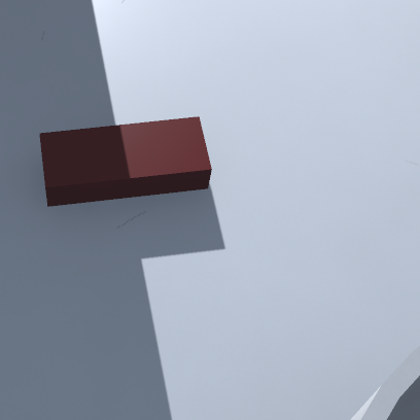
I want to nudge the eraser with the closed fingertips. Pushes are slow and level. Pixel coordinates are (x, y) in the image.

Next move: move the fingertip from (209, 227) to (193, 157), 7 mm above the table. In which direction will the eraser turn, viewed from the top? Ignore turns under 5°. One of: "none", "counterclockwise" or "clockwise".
counterclockwise
